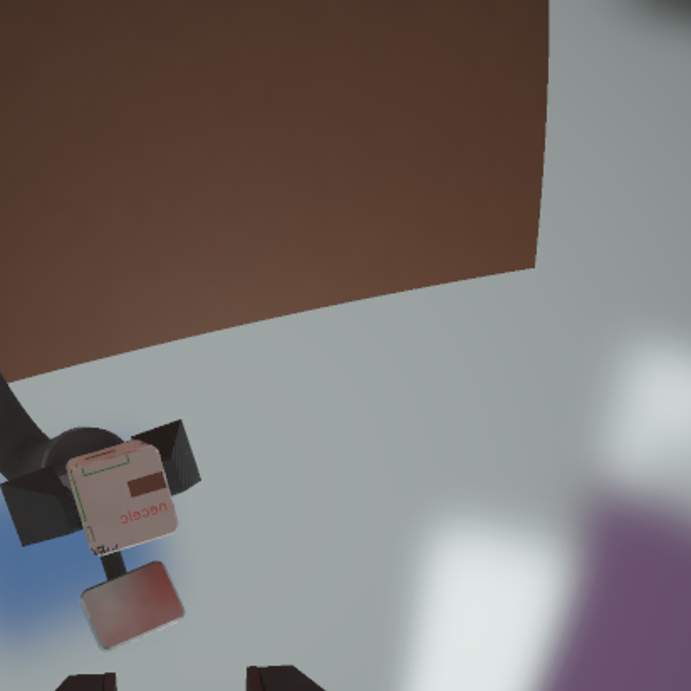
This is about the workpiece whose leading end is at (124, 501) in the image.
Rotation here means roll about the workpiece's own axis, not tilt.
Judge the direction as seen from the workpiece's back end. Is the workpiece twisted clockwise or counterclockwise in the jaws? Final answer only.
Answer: counterclockwise
